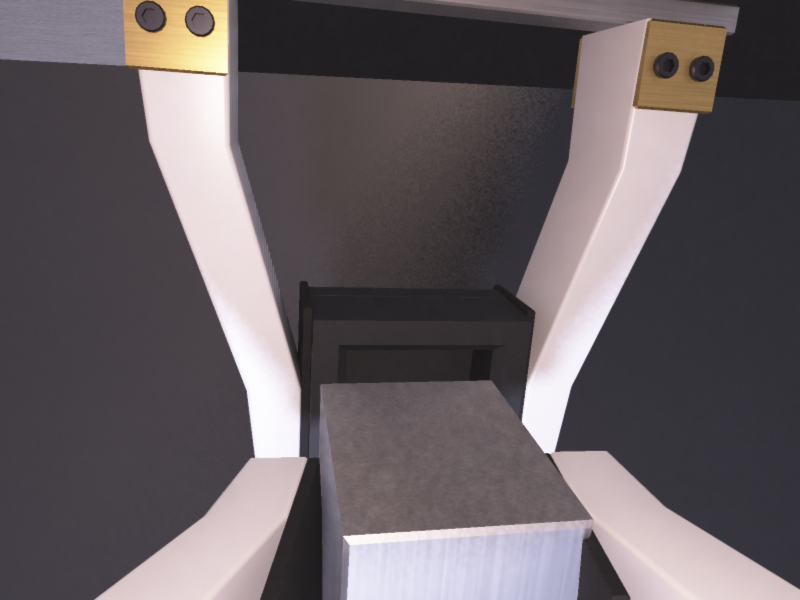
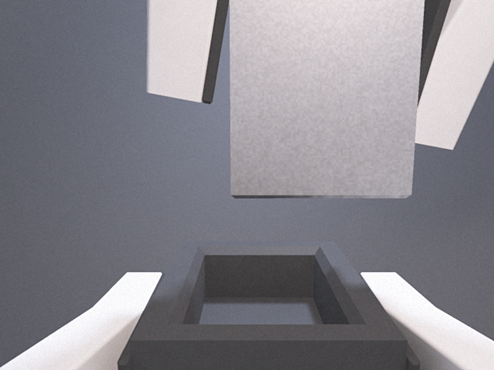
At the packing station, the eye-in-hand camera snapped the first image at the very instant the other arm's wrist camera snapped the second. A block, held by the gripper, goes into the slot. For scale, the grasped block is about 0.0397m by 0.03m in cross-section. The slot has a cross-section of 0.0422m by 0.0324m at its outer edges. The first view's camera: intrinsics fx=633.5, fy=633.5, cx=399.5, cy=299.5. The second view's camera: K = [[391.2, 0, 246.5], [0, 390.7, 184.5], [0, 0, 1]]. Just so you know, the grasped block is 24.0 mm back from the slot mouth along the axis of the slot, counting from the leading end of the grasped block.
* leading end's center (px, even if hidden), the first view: (400, 479)
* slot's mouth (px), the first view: (415, 440)
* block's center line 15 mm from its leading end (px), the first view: (417, 533)
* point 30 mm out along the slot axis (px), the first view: (450, 527)
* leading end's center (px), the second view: (303, 181)
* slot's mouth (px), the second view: (262, 275)
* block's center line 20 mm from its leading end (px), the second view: (305, 86)
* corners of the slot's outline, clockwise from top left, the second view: (204, 248), (314, 248), (352, 318), (180, 318)
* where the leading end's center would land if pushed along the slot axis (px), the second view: (300, 286)
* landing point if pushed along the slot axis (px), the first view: (380, 416)
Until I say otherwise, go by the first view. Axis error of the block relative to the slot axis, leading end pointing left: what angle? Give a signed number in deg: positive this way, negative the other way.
0
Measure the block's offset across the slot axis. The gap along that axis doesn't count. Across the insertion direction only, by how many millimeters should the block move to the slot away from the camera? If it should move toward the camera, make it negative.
+9.0 mm
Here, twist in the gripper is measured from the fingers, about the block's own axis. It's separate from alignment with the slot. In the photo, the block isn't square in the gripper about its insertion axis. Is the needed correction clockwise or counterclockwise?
Counterclockwise
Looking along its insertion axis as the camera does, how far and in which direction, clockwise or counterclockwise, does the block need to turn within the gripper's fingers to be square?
It needs to turn 5° counterclockwise in the fingers.
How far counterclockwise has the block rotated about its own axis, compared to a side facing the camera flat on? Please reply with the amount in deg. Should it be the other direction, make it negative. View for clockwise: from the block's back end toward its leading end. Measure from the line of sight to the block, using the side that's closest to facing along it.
-19
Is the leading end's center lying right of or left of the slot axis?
left
